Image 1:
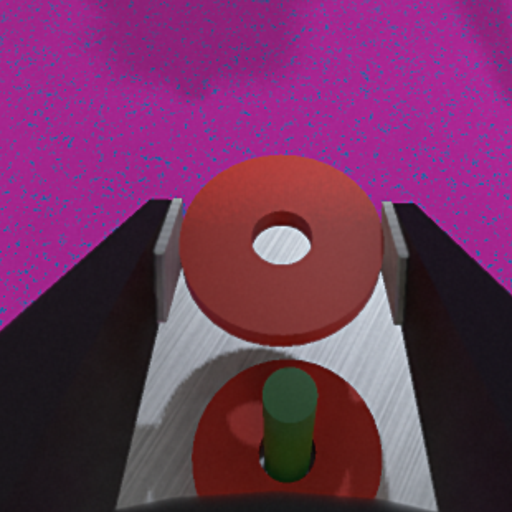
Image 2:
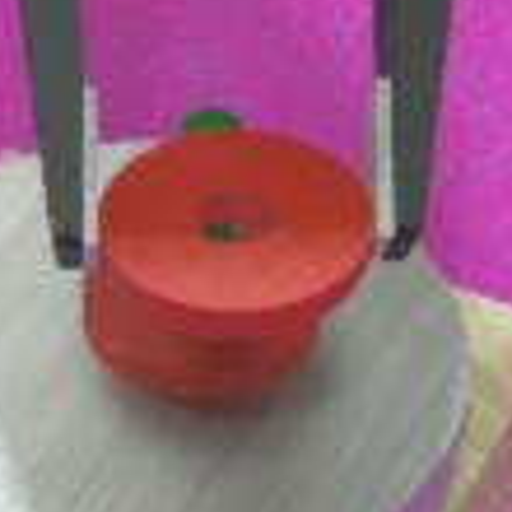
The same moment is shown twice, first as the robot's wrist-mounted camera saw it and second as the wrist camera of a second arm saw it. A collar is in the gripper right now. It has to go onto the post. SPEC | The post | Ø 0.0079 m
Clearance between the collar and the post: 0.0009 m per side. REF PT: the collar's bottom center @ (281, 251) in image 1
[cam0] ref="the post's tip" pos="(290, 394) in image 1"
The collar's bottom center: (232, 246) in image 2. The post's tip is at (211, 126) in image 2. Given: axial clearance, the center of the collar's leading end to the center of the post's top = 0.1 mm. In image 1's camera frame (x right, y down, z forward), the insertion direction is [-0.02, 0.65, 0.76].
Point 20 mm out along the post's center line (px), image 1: (292, 335)
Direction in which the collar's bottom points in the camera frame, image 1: [-0.02, 0.65, 0.76]
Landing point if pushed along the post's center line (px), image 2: (232, 247)
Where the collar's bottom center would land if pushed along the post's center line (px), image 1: (281, 252)

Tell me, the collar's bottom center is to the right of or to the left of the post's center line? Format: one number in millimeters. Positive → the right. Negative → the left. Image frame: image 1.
-1.9

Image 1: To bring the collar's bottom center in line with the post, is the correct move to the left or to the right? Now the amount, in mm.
Right, 1.9 mm

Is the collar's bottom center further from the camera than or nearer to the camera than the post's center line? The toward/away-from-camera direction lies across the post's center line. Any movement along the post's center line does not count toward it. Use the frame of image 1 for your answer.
Further

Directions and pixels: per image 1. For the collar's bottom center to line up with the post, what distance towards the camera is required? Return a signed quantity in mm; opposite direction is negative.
22.9

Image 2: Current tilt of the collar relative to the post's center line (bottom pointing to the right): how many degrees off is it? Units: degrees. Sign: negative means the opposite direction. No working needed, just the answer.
0
